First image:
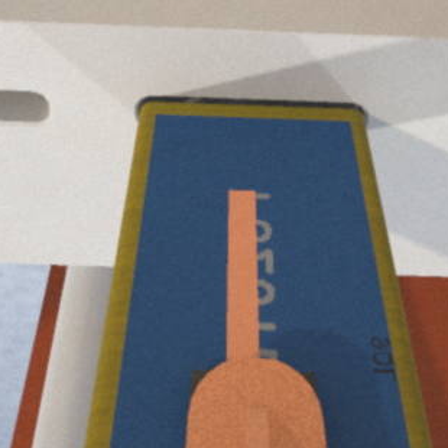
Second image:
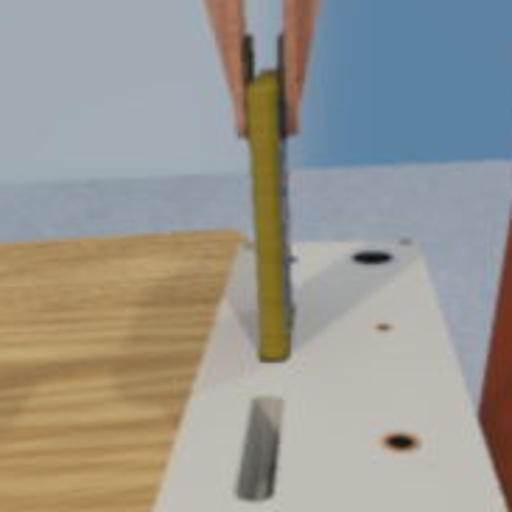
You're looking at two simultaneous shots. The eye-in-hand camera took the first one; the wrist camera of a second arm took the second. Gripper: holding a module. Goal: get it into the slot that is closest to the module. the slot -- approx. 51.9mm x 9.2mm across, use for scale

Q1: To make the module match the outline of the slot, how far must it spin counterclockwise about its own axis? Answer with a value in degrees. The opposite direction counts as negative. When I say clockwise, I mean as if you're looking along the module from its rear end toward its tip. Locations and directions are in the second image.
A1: 0.0

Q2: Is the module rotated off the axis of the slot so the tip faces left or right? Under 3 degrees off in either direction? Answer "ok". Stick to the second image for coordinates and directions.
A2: ok
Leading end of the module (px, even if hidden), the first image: (252, 117)
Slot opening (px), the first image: (252, 117)
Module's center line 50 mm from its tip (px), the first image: (256, 301)
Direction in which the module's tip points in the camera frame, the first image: [0.00, -0.64, 0.77]
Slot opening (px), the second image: (277, 328)
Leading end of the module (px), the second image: (277, 328)
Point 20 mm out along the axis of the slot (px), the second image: (275, 274)
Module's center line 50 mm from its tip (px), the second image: (271, 186)
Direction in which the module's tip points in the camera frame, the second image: [0.08, 0.92, 0.38]
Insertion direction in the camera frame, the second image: [0.08, 0.92, 0.38]
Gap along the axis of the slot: 0.1 mm
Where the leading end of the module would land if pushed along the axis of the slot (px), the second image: (277, 328)
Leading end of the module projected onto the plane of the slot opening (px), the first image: (252, 117)

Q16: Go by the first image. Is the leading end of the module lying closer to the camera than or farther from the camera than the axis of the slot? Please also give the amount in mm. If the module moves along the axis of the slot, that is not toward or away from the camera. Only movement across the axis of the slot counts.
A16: 0.0 mm
